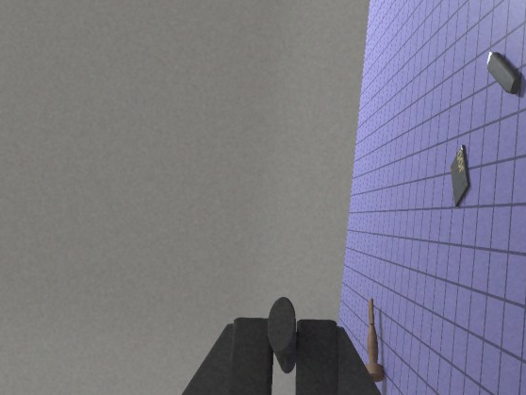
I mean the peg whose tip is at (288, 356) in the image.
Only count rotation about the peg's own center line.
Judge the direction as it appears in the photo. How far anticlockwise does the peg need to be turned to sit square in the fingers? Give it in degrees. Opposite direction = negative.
+4
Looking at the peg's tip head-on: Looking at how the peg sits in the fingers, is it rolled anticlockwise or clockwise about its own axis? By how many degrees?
Anticlockwise, 4 degrees
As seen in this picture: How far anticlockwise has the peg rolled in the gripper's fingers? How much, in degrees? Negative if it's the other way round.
-4
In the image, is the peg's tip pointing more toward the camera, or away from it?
Away
